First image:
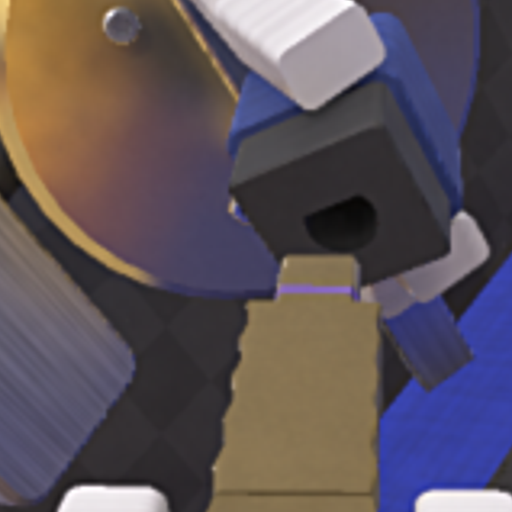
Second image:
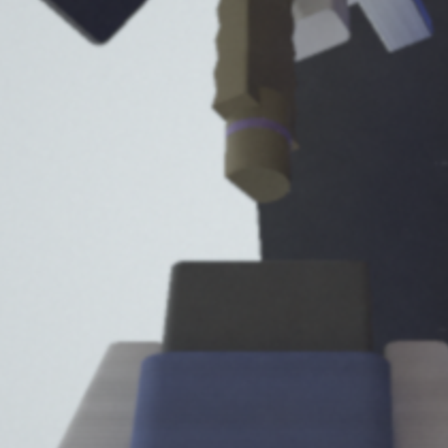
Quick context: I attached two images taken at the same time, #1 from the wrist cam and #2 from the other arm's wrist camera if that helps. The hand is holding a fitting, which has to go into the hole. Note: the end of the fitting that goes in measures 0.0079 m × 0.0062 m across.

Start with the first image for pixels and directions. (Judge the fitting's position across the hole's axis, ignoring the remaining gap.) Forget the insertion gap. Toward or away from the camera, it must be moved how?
Away from the camera
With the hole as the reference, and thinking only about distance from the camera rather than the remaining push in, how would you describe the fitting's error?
Closer to the camera than the target
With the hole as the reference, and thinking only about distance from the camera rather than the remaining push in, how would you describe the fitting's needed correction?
Further from the camera
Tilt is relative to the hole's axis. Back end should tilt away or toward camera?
away
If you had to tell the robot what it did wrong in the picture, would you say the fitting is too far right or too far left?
I'd say it's too far left.
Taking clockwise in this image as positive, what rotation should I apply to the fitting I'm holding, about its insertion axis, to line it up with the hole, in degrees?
-27°
